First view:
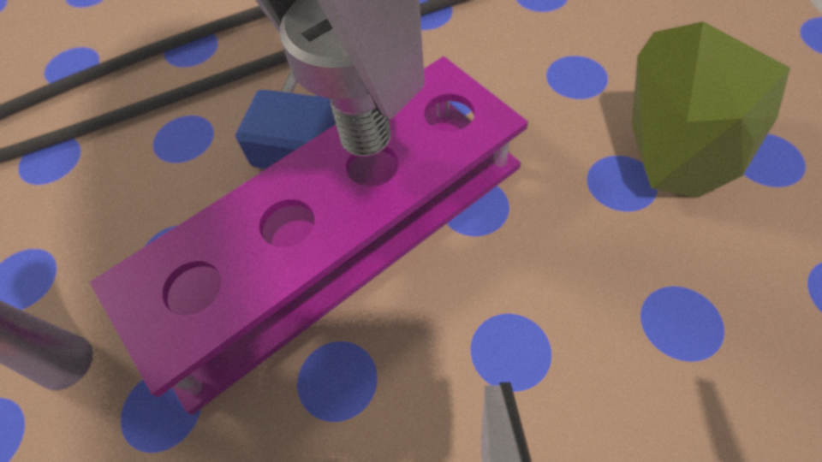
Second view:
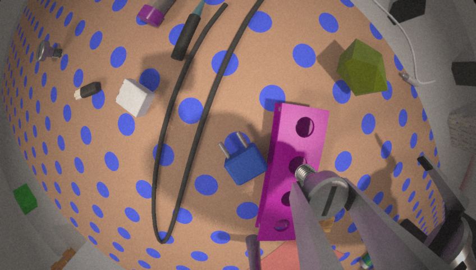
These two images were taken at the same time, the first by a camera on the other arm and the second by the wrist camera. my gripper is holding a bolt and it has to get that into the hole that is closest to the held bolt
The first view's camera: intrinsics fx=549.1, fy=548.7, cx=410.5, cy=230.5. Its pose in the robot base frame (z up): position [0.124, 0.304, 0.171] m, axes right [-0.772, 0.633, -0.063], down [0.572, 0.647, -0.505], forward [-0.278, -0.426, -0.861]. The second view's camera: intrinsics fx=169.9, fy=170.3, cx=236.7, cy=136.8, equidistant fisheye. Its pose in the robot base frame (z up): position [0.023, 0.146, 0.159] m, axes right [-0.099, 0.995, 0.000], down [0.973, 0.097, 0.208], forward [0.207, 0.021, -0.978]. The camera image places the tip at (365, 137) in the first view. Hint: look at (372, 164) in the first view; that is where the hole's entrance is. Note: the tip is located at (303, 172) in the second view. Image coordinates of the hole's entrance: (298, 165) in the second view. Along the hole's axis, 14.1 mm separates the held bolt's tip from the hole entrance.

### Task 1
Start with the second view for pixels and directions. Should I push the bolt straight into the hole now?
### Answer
Yes. It's lined up and straight, so guide it straight in.
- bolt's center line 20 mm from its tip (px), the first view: (356, 90)
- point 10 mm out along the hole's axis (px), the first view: (368, 145)
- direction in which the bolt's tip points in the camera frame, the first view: [0.06, 0.51, 0.86]
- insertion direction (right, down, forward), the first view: [0.06, 0.50, 0.86]
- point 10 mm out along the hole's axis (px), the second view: (302, 170)
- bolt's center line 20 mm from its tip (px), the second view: (313, 183)
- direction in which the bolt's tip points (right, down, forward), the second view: [0.00, -0.21, 0.98]
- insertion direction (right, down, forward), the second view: [0.00, -0.21, 0.98]
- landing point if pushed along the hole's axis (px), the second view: (298, 166)
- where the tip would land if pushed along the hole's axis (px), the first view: (371, 165)
